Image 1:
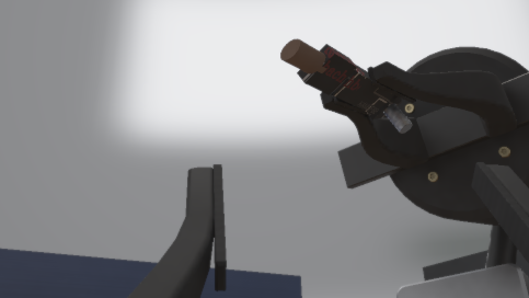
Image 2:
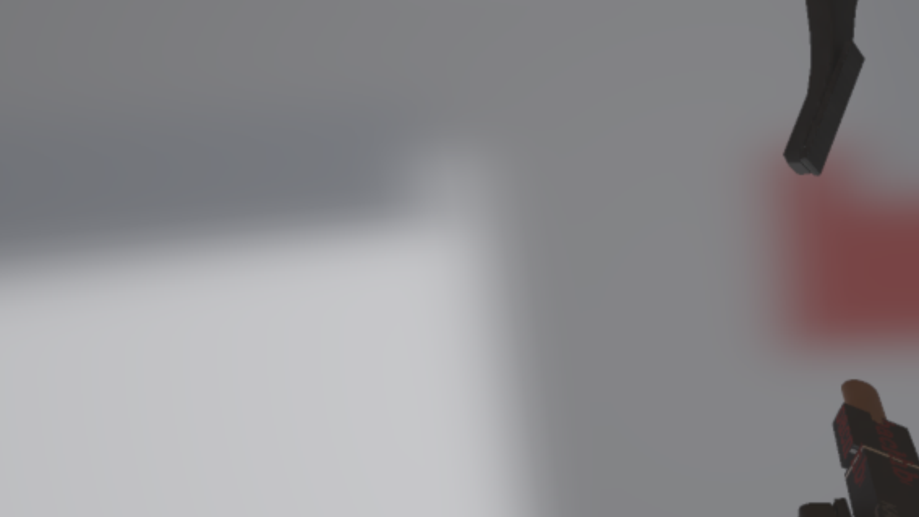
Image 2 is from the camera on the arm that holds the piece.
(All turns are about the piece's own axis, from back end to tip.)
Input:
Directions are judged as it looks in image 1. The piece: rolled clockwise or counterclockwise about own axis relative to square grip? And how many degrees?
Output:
21 deg counterclockwise
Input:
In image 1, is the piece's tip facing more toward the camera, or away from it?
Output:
Toward
